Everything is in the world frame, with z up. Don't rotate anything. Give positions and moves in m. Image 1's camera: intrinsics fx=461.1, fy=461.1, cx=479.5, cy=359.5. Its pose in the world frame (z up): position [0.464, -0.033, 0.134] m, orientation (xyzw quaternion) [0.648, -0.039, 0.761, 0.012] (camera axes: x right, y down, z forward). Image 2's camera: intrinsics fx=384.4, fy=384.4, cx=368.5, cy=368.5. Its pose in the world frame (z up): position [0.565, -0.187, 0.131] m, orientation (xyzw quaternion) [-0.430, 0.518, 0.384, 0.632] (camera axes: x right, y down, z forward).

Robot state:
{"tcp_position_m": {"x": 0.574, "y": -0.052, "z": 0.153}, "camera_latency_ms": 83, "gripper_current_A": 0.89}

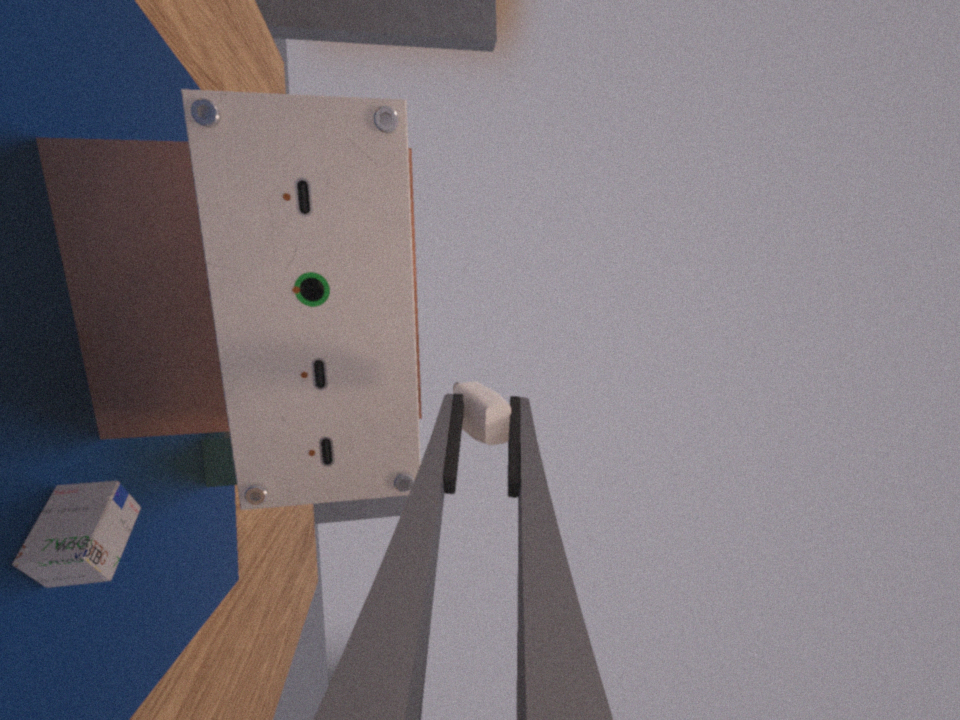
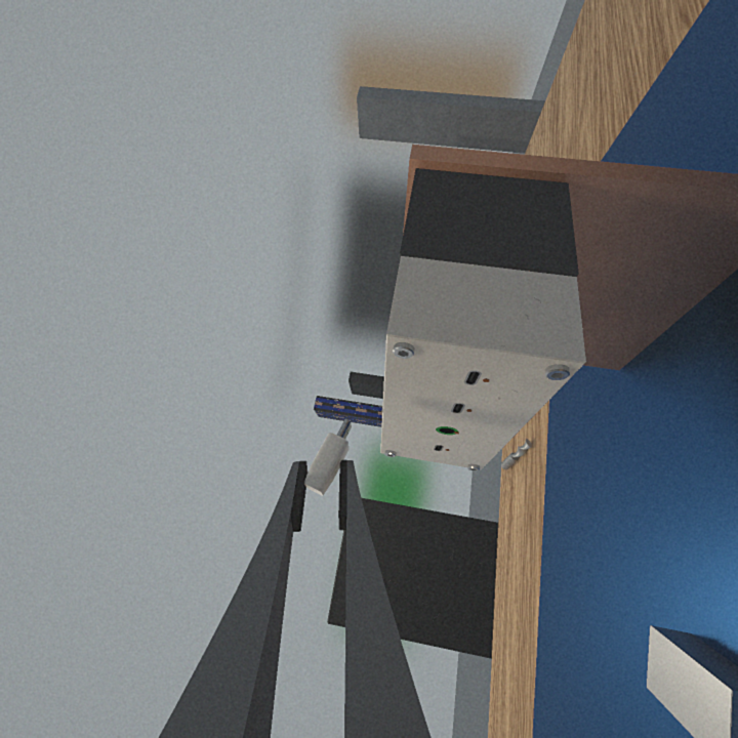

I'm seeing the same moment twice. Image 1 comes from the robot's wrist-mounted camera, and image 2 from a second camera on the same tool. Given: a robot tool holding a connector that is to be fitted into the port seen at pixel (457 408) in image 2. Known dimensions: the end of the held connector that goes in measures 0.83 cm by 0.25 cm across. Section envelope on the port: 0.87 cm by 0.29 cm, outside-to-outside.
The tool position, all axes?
{"x": 0.574, "y": -0.052, "z": 0.153}
